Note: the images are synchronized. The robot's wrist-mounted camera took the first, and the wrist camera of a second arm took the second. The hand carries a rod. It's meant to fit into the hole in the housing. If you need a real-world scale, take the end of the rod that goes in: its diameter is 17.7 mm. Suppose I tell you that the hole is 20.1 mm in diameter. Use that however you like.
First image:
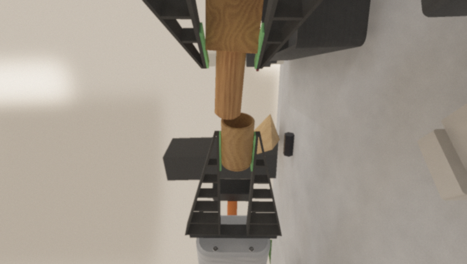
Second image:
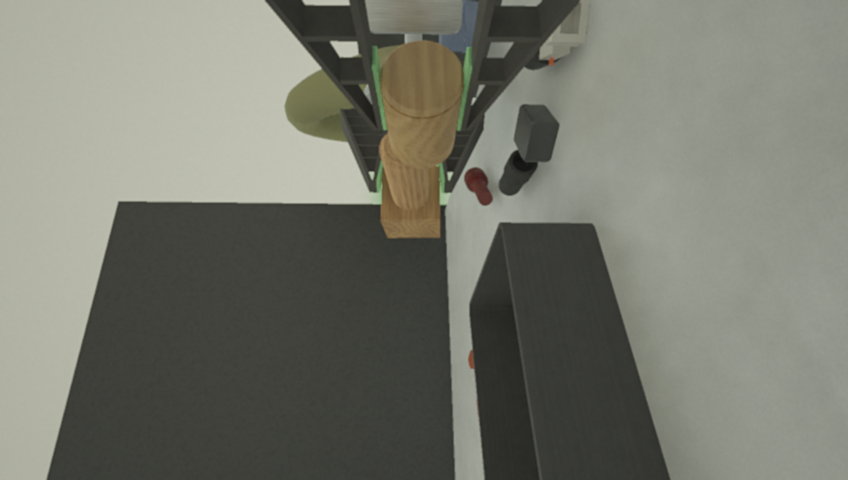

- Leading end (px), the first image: (227, 115)
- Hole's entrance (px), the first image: (237, 120)
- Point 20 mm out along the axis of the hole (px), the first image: (239, 93)
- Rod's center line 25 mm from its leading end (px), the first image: (229, 79)
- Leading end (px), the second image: (402, 145)
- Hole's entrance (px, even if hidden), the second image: (421, 139)
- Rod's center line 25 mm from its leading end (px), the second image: (407, 175)
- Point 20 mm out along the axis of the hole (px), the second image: (421, 161)
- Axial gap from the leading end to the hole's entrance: 3 mm
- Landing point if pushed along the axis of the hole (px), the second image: (402, 141)
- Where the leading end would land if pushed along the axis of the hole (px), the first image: (227, 119)

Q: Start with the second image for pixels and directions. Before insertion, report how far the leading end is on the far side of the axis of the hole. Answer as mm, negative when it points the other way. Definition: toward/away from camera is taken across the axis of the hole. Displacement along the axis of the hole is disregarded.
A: -1

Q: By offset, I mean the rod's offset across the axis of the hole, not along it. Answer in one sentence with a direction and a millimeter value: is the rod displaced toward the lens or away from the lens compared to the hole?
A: It is displaced 1 mm toward the lens.

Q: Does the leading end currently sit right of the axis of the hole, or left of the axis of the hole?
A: Left

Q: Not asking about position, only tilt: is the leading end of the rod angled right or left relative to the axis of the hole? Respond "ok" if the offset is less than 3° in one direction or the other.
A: ok

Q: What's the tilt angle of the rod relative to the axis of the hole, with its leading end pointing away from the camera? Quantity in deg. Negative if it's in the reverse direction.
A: +4

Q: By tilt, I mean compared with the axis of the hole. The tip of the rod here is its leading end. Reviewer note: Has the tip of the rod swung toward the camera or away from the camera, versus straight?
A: The tip has swung 4° away from the camera.

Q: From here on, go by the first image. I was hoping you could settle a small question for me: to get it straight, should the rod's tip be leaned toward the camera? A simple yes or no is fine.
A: No

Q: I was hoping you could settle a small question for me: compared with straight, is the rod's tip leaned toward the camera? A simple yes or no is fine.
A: Yes
